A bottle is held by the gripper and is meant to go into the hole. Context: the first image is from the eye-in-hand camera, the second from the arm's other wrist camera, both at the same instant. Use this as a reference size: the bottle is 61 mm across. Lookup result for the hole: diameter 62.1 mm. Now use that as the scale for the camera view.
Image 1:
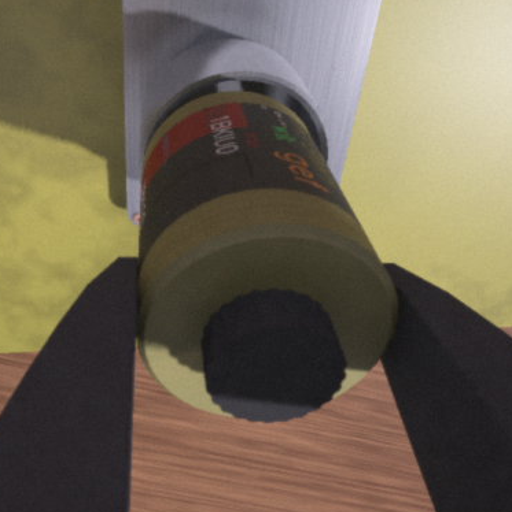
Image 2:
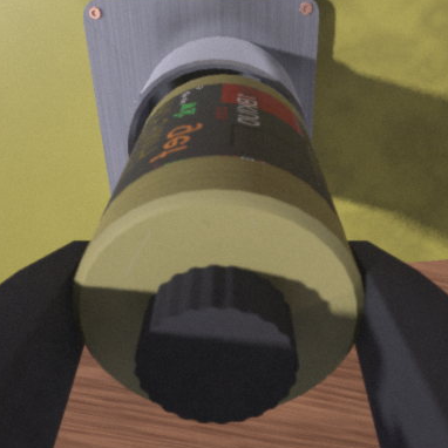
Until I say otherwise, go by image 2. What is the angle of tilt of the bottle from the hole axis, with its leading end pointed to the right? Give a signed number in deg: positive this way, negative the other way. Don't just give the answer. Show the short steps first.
Leading end at (225, 156)
50 mm back along its center line: (222, 232)
If it were straight, that would be at (222, 232)
The difference has a component of 0.0 px to the right
At about 3.71 px/mm, that's 0.0 / 3.71 = 0.0 mm
Its tail end leans asin(0.0 / 50) = 0° that way
=> 0
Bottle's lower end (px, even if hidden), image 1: (227, 174)
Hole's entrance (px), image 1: (234, 168)
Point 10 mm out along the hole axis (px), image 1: (238, 181)
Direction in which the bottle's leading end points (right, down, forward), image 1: [0.00, -0.59, 0.81]
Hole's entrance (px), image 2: (217, 153)
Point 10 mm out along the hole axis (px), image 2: (216, 165)
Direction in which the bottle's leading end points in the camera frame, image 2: [0.00, -0.47, 0.88]
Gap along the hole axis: 3.9 mm
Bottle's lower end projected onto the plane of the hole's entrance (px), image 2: (225, 152)
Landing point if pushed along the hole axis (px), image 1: (226, 169)
